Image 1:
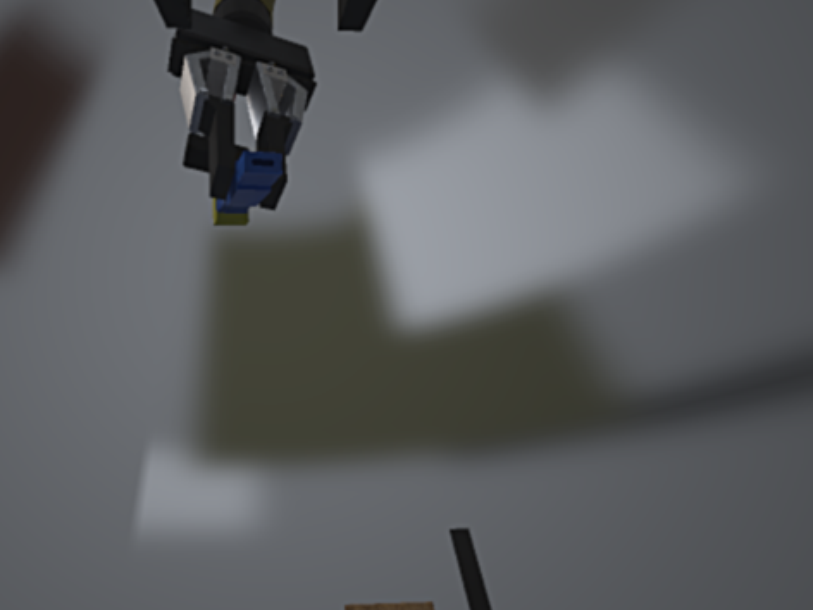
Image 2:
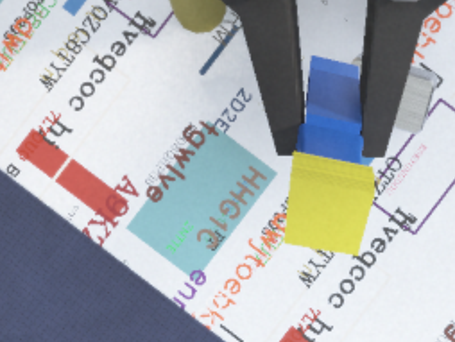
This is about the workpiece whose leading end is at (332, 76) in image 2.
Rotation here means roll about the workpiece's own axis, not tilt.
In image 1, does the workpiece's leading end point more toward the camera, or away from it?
Toward

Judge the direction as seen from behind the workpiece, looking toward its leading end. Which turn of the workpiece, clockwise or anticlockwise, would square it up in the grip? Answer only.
Anticlockwise
